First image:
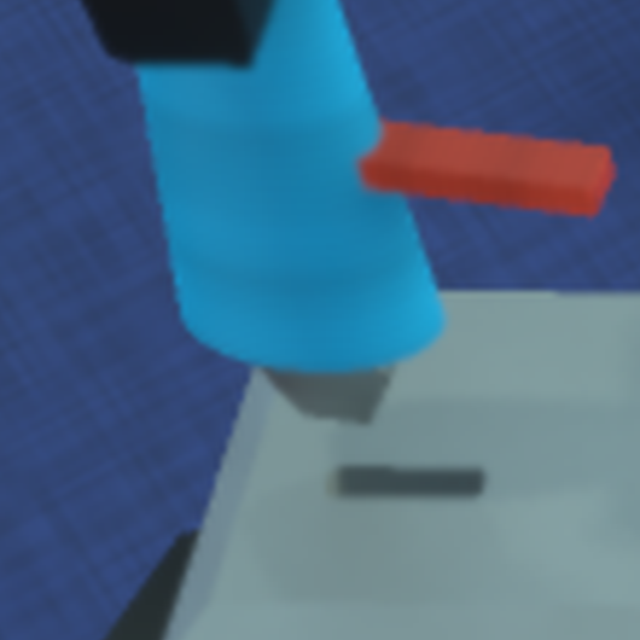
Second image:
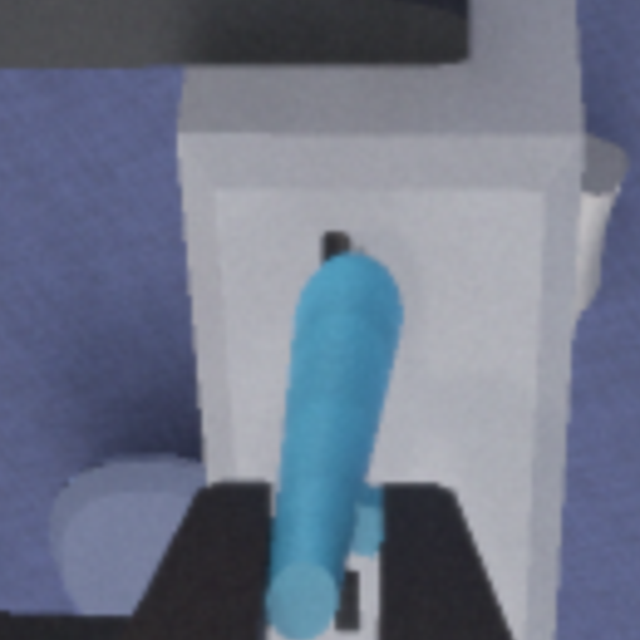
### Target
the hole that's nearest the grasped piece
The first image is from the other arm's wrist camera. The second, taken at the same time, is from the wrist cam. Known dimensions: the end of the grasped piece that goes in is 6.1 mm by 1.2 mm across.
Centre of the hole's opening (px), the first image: (405, 482)
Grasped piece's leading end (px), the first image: (339, 415)
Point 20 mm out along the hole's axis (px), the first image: (326, 95)
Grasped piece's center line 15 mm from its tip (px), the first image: (268, 143)
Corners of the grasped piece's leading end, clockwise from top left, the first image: (308, 406), (374, 415), (370, 424), (303, 415)
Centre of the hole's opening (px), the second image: (336, 274)
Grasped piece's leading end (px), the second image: (357, 264)
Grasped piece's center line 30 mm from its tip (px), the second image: (302, 600)
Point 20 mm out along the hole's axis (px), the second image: (324, 483)
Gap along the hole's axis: 2 mm
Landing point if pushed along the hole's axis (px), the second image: (358, 240)
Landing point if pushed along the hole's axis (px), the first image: (348, 458)

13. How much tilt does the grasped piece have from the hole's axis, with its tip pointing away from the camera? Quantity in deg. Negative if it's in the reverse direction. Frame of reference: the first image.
4.0

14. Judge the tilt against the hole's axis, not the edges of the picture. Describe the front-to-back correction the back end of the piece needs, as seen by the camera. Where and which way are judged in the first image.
Leaning away from the camera

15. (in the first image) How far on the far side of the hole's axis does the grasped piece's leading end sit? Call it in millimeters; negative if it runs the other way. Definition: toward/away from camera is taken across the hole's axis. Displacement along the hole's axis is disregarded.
2

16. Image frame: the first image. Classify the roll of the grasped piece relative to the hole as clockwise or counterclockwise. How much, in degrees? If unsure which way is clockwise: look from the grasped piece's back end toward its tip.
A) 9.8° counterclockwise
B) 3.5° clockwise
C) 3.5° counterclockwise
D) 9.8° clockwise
D

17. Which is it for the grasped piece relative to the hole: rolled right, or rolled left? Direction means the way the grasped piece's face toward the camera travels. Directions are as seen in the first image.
Left

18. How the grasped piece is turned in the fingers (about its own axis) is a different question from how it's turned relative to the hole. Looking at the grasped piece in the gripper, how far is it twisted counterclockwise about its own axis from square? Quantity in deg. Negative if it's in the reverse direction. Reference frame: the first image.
-9.8
